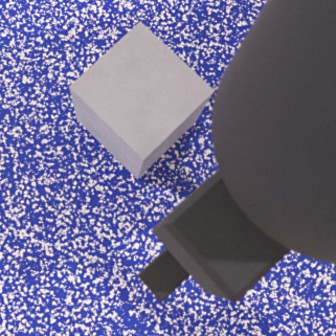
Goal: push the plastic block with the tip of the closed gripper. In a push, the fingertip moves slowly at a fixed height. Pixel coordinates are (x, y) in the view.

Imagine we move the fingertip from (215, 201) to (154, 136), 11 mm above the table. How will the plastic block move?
It slides along with almost no turn.
